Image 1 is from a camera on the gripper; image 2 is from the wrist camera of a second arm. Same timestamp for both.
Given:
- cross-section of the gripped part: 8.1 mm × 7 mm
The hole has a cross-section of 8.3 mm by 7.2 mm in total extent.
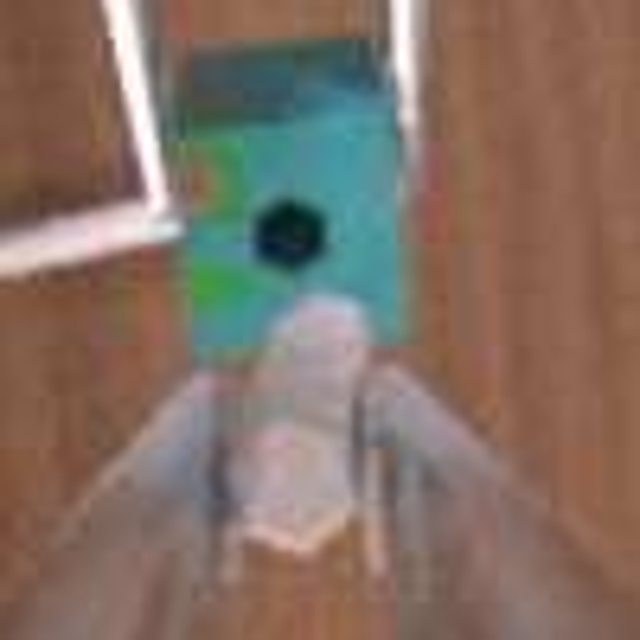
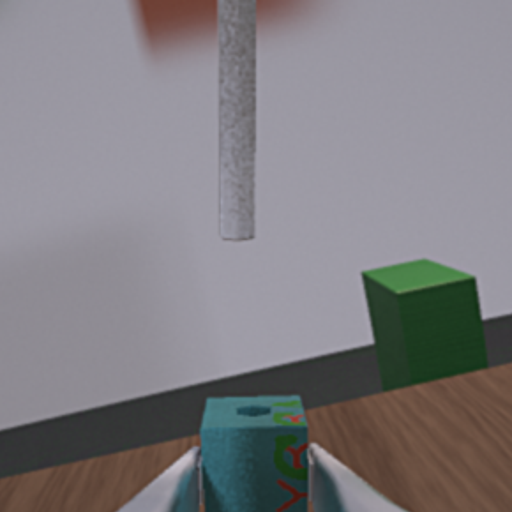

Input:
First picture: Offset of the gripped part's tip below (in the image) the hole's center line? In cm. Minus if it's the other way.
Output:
-0.02
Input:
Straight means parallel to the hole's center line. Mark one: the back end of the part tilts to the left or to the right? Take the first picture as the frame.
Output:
left
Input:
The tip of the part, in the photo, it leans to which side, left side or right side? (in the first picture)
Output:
right
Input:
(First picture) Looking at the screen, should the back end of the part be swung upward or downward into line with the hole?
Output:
downward
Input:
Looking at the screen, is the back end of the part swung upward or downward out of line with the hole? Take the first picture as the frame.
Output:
upward
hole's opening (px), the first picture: [290, 237]
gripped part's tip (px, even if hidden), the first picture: [324, 337]
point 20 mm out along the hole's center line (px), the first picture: [292, 288]
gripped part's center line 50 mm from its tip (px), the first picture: [307, 411]
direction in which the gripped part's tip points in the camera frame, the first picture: [0.07, -0.04, 1.00]
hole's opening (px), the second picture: [253, 410]
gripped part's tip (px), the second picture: [237, 237]
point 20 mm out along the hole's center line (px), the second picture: [251, 319]
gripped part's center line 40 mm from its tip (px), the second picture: [236, 42]
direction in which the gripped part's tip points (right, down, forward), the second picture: [0.00, 0.89, 0.45]
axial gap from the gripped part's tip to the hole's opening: 3.73 cm
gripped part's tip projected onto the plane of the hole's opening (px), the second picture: [242, 410]
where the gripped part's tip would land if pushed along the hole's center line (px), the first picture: [315, 235]
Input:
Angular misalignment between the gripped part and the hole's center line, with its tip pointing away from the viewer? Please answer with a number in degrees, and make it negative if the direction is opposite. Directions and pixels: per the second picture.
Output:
10.2
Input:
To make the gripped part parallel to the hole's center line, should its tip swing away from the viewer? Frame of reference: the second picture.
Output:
no
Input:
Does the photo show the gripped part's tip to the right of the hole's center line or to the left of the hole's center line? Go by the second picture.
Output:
left
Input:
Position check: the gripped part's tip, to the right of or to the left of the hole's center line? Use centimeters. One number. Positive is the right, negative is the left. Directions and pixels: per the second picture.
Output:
-0.24
